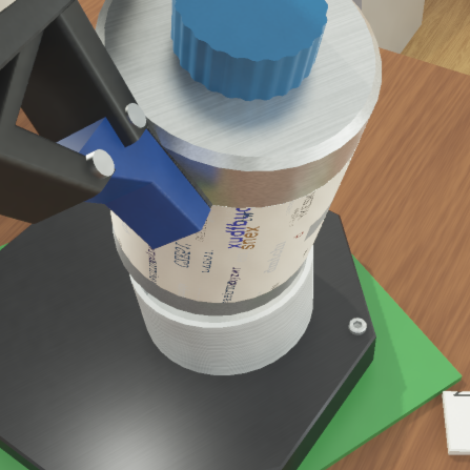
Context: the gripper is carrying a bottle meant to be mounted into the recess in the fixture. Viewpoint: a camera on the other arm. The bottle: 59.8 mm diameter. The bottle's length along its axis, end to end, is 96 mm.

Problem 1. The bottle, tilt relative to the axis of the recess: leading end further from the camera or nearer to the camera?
further
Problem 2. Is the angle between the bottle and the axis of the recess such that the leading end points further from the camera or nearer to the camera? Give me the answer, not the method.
further
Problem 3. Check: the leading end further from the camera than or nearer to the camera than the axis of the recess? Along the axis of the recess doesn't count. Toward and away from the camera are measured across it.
nearer
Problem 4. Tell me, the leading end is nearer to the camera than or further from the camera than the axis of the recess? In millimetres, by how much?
20.9 mm nearer
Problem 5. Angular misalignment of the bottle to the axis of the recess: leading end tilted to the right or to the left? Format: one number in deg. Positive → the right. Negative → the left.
-8
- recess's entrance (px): [221, 249]
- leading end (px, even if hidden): [214, 226]
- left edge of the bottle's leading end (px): [120, 234]
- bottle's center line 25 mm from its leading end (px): [221, 185]
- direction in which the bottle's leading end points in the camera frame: [-0.21, 0.42, 0.88]
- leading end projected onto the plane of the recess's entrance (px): [225, 296]
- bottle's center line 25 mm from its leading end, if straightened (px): [204, 168]
